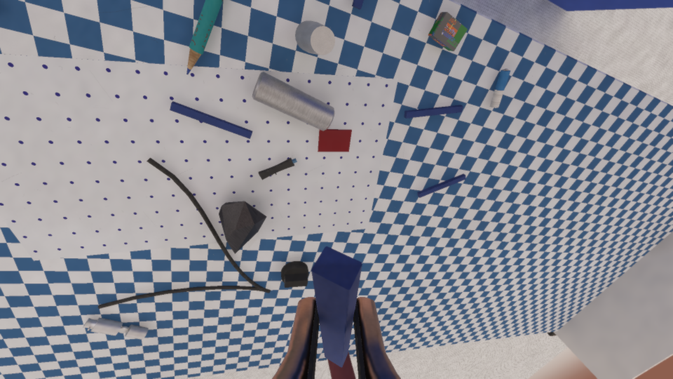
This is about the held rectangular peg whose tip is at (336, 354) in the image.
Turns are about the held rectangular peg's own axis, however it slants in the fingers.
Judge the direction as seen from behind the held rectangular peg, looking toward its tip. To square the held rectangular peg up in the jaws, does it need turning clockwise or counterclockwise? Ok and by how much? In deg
27° counterclockwise

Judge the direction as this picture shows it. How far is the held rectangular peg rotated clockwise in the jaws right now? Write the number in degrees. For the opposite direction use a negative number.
27
